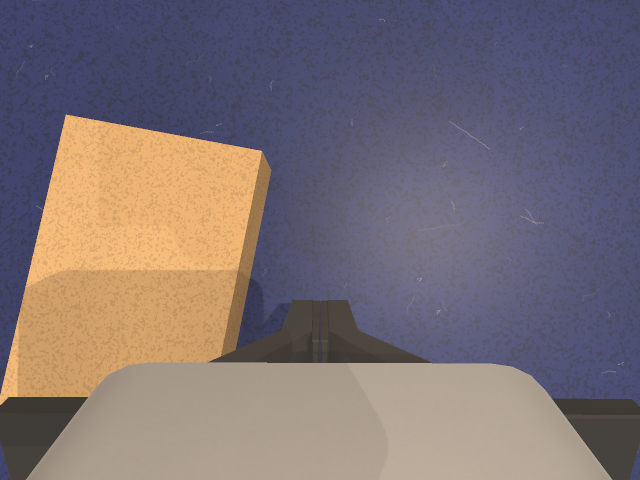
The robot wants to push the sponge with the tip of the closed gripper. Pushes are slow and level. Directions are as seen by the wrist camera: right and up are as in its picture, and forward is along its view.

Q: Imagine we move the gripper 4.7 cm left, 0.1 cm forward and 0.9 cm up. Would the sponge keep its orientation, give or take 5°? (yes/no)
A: yes

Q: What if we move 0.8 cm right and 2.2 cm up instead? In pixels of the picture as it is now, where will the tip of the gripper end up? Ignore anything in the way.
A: (342, 250)

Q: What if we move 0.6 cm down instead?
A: (320, 332)
